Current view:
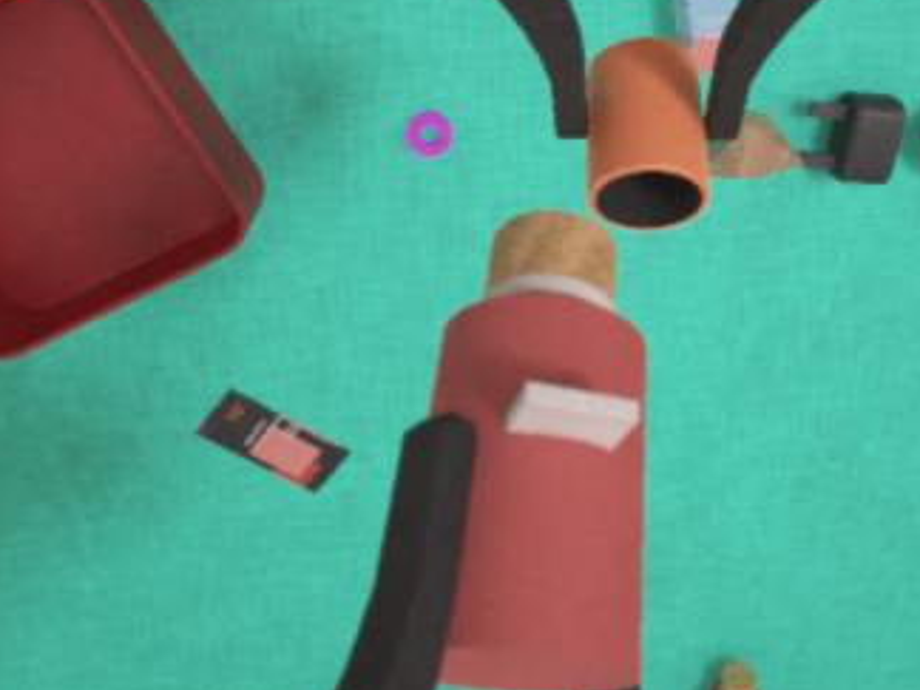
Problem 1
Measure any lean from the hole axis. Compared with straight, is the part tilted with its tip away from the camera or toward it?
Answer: It's tilted with its tip away from the camera.
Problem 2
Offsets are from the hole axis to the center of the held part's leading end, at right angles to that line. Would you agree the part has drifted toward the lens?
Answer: Yes
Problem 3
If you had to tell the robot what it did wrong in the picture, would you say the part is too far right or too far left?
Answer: I'd say it's too far left.
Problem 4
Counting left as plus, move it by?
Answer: -15 mm
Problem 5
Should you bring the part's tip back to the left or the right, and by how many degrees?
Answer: The left, 3.3°
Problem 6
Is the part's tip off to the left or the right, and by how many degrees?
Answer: The right, 3.3°
